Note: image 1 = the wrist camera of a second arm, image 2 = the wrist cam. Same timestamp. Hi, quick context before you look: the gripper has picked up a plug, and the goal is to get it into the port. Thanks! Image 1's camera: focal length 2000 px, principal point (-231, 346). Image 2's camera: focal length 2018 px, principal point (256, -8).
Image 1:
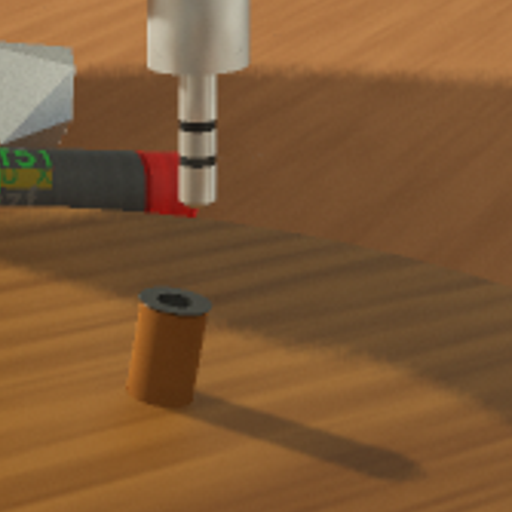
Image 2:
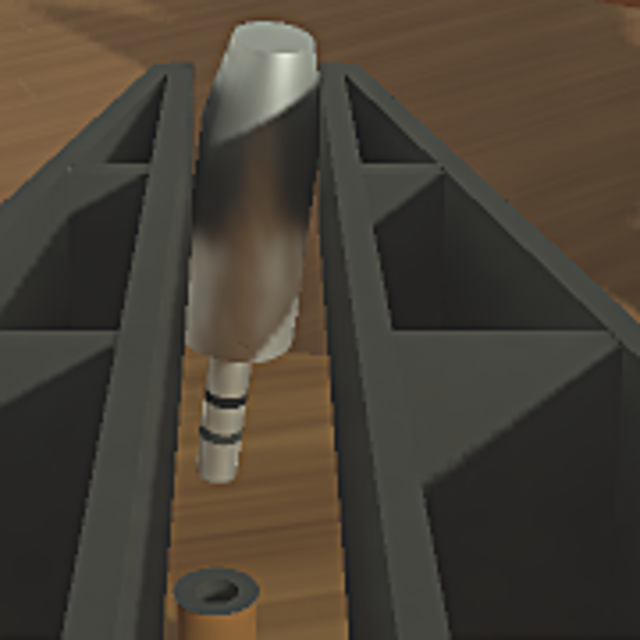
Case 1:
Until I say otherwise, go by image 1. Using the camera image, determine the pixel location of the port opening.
(175, 300)
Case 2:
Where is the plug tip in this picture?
(197, 204)
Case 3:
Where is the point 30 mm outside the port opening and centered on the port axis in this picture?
(225, 7)
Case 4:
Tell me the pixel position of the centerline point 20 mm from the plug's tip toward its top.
(198, 1)
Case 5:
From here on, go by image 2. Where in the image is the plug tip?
(214, 475)
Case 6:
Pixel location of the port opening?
(216, 591)
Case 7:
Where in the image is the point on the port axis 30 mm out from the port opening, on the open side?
(214, 264)
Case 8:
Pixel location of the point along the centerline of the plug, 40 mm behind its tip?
(273, 39)
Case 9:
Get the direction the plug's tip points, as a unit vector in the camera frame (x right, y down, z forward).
[-0.12, 0.93, 0.36]
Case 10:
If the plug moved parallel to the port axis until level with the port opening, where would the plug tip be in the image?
(215, 586)
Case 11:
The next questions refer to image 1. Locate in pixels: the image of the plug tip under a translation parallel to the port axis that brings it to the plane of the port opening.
(180, 303)
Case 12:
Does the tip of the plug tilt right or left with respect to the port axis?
Right
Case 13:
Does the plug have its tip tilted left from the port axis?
No
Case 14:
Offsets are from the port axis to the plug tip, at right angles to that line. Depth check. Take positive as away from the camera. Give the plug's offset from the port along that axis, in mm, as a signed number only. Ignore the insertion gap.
-0.7
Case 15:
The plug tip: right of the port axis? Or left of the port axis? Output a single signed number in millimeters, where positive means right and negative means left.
0.5
